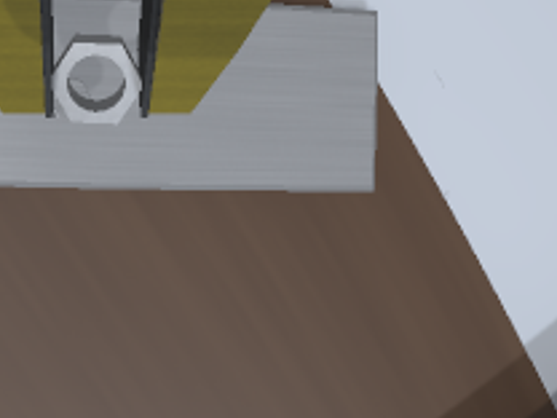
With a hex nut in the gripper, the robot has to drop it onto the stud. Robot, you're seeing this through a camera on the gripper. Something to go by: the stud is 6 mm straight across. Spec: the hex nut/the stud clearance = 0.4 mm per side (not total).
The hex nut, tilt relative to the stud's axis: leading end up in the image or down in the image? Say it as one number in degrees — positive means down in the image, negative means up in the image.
-17

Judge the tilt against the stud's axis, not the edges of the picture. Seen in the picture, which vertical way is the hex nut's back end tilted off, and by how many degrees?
Down, 17°

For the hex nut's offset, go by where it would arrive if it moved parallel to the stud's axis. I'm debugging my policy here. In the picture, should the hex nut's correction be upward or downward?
Downward

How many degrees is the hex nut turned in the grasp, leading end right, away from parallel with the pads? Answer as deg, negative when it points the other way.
1

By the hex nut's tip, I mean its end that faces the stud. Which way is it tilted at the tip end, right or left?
right
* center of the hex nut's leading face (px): (96, 72)
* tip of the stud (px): (69, 97)
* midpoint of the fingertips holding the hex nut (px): (96, 83)
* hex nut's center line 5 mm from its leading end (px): (96, 83)
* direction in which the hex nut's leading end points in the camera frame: [0.03, -0.28, 0.96]
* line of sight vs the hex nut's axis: 14°

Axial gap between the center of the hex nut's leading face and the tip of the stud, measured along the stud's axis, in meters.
Unclear when looking along the axis: probably 0.0120 to 0.0270 m. A side view would help.
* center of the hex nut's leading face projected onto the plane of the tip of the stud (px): (70, 80)
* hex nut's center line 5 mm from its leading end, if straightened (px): (103, 70)
